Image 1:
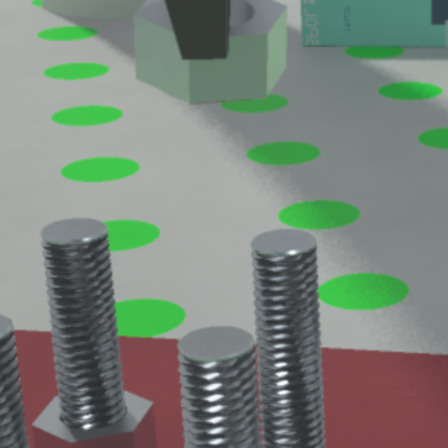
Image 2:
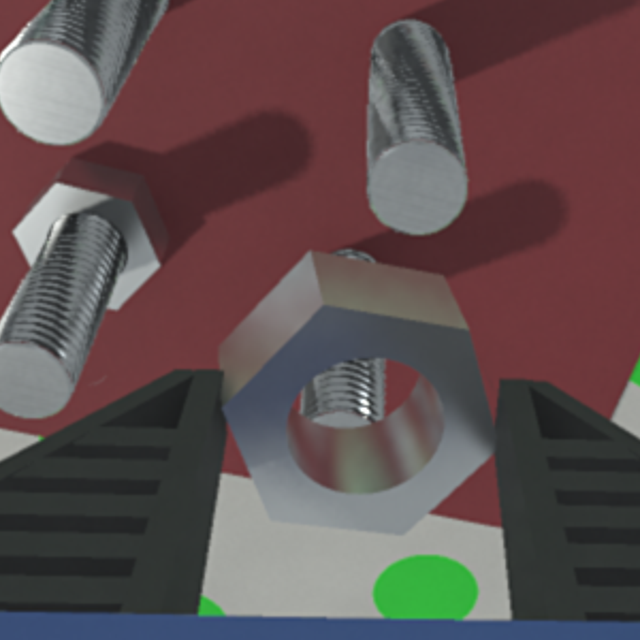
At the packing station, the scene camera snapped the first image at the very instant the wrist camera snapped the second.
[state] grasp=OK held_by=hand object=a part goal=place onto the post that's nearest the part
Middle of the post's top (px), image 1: (215, 341)
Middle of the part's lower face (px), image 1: (212, 74)
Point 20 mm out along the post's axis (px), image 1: (207, 220)
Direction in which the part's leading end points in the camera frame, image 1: [-0.12, 0.86, 0.50]
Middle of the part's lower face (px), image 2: (349, 365)
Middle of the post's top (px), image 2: (417, 190)
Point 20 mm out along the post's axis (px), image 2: (422, 271)
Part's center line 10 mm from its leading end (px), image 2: (366, 427)
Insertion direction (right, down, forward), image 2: [-0.04, -0.60, 0.80]
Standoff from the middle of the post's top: 40.4 mm
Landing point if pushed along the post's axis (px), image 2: (358, 175)
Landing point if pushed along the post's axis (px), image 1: (228, 321)
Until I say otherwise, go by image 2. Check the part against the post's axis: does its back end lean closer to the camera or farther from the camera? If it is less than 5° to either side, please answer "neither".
neither
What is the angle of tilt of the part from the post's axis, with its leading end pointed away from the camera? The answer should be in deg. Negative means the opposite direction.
4
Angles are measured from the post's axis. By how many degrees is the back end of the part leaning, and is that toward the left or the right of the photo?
9°, toward the right.
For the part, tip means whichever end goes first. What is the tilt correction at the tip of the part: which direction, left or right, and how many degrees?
Right, 9°
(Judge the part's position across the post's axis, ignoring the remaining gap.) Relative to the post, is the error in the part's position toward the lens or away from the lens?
Toward the lens
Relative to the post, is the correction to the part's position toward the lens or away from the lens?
Away from the lens
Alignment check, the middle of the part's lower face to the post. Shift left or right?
Right
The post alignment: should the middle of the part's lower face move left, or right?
Right
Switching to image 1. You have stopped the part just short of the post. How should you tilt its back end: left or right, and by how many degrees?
Left, 3°
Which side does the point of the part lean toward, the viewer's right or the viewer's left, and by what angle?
The viewer's left, 3°
